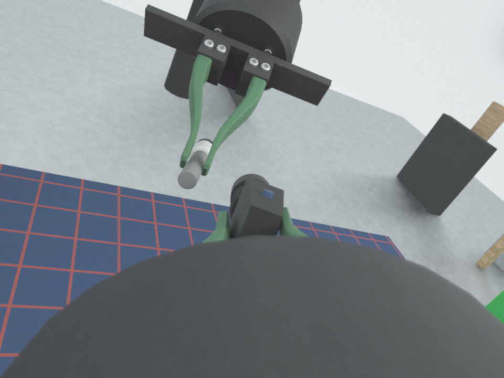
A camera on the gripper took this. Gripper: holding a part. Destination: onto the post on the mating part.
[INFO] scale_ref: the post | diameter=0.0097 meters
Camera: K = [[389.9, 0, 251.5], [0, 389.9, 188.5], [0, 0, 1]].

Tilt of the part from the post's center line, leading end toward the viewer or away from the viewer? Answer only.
away
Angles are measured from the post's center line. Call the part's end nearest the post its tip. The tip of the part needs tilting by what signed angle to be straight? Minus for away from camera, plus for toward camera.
+5°
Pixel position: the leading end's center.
(251, 193)
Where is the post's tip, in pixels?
(187, 180)
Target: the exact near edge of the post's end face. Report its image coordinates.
(189, 172)
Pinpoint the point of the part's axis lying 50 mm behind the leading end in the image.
(254, 222)
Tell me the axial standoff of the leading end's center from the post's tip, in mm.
2.1 mm
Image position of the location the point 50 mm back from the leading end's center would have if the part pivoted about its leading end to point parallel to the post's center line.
(253, 232)
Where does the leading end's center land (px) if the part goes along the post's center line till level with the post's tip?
(251, 192)
